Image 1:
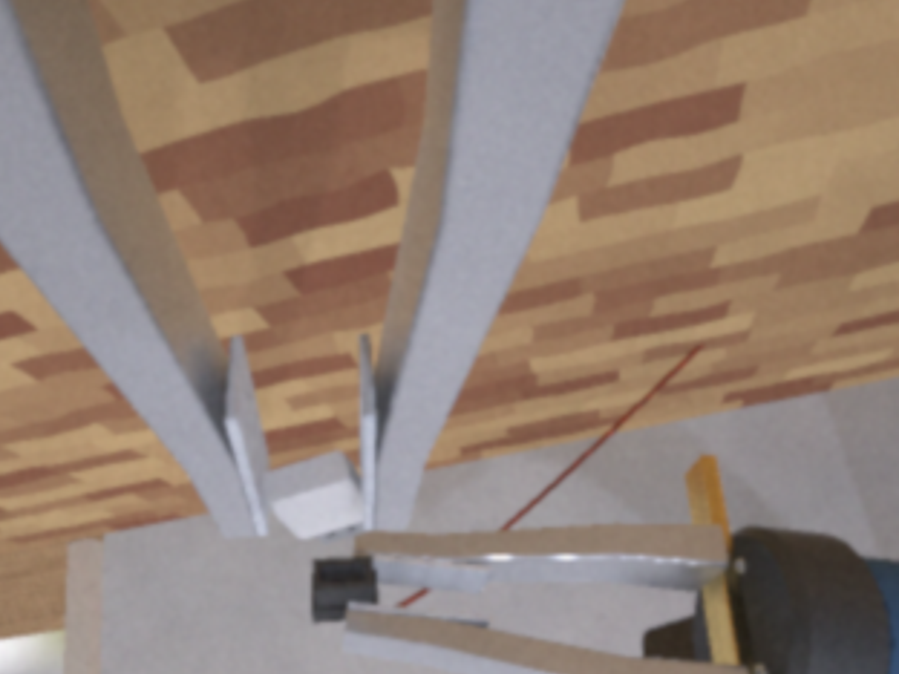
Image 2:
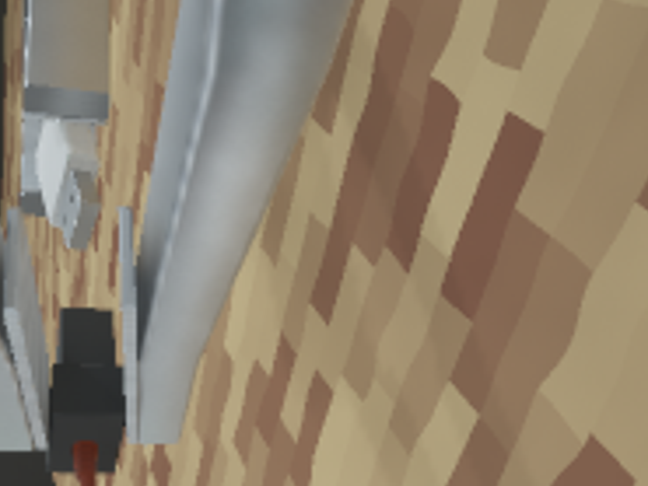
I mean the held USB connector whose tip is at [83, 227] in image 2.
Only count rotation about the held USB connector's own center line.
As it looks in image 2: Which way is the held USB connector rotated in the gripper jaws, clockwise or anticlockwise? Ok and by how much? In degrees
11.5° clockwise

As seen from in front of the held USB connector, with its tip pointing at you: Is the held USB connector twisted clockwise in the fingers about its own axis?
Yes

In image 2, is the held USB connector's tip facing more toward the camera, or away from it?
Toward
